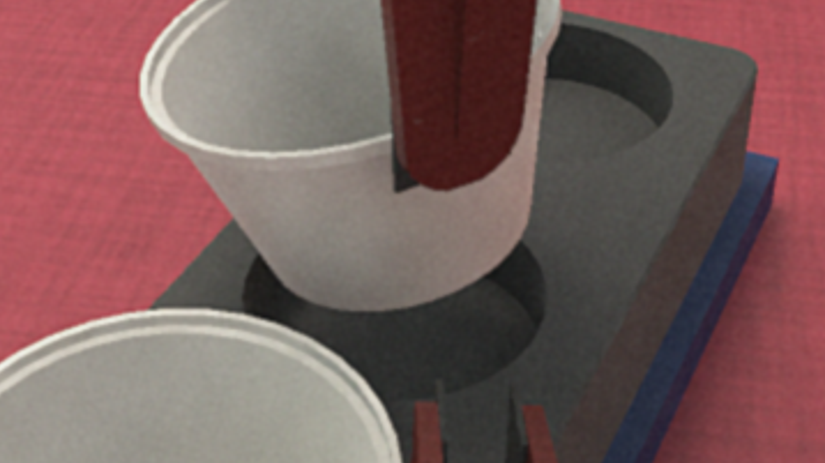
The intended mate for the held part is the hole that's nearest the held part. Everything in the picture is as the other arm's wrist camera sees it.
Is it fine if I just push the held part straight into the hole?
Not yet. Tilt the held part's rear end 11° right, pivoting on its leading end. Then guide it straight in.
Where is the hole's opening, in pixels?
x=393, y=289
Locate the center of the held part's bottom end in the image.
x=397, y=220
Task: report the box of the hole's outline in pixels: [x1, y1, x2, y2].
[243, 195, 546, 400]
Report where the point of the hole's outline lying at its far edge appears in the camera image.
x=391, y=195
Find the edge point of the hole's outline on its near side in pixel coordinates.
x=396, y=400
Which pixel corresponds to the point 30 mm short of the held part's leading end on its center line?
x=352, y=57
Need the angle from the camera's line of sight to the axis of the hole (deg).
48°
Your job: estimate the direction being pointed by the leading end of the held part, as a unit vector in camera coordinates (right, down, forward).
[0.24, 0.83, 0.51]
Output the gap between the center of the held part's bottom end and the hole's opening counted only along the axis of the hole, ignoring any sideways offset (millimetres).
14.7 mm
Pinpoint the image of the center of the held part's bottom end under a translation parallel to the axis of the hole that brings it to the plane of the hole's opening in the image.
x=399, y=292
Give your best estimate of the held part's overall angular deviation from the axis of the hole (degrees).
12°
